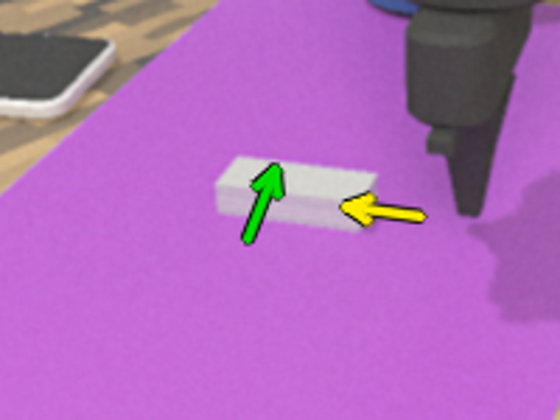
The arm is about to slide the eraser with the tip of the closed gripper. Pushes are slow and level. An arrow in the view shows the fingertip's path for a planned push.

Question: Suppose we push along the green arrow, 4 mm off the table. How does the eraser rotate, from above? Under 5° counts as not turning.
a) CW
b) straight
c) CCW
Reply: a

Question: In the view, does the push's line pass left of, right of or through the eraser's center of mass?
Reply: Left of it

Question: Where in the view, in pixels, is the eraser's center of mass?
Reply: [297, 193]

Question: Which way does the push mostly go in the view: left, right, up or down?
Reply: up
